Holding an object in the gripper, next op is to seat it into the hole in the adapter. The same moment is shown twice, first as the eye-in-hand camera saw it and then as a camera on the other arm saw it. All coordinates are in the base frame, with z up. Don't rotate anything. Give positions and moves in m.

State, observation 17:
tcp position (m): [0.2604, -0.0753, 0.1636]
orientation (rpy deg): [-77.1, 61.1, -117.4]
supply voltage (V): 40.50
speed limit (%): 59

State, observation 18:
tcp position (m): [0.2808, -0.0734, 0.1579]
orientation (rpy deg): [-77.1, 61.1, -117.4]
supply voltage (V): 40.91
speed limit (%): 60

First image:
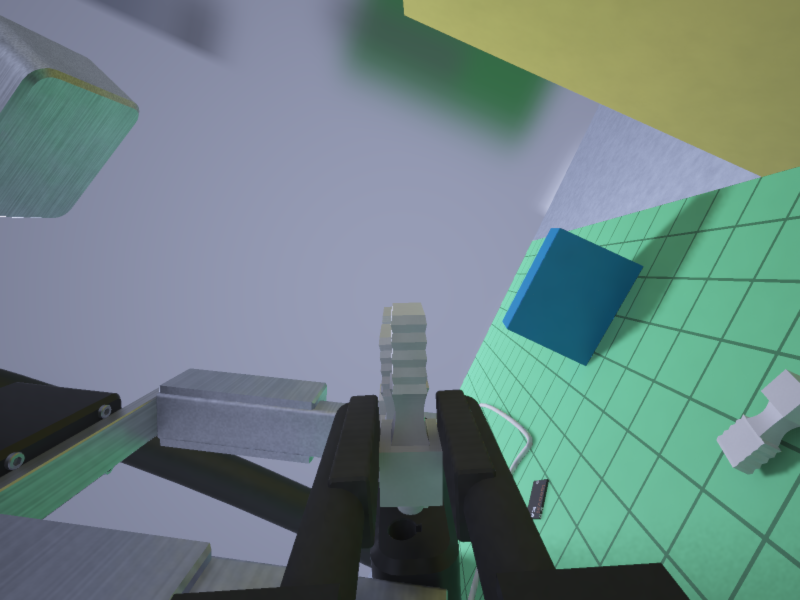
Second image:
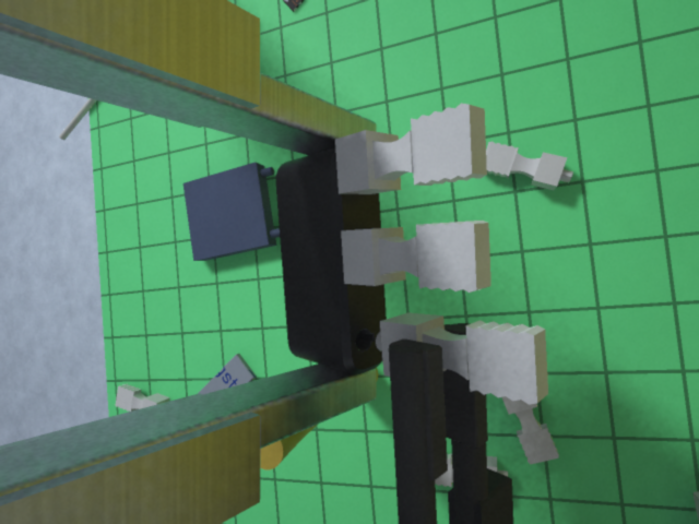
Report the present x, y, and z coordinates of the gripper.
[0.2808, -0.0734, 0.1579]
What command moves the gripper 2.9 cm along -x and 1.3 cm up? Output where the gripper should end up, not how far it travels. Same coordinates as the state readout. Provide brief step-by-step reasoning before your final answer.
Now at [0.2808, -0.0734, 0.1579]
Move by [-0.0290, 0.0000, 0.0130]
x: 0.2808 - 0.0290 = 0.2518
y: -0.0734 + 0.0000 = -0.0734
z: 0.1579 + 0.0130 = 0.1709
Answer: [0.2518, -0.0734, 0.1709]
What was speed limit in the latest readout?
60%
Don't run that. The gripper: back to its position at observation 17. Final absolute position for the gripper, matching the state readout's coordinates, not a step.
[0.2604, -0.0753, 0.1636]
